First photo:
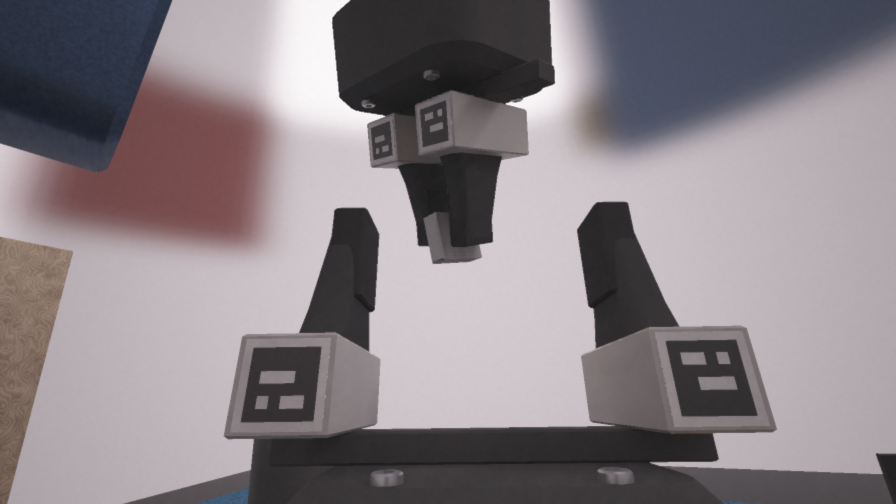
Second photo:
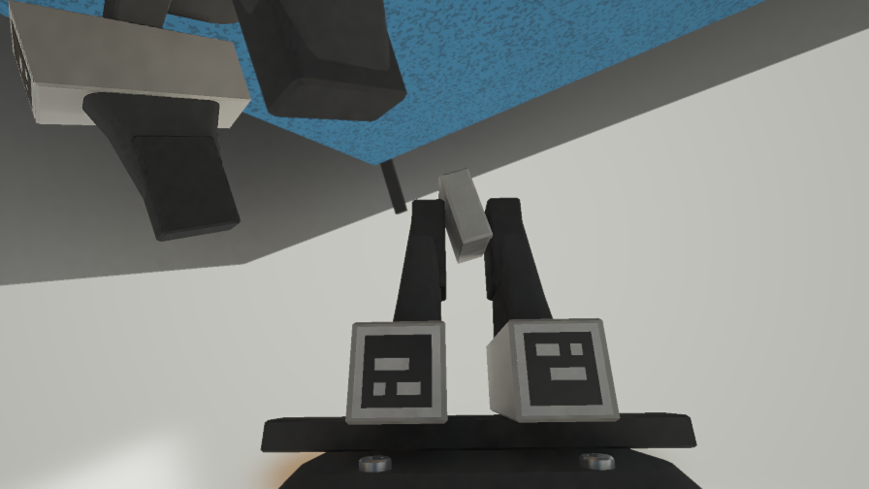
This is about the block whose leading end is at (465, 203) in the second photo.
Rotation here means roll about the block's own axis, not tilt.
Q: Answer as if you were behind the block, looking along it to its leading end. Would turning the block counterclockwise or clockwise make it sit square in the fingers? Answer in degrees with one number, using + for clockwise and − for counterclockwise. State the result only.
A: -16.6
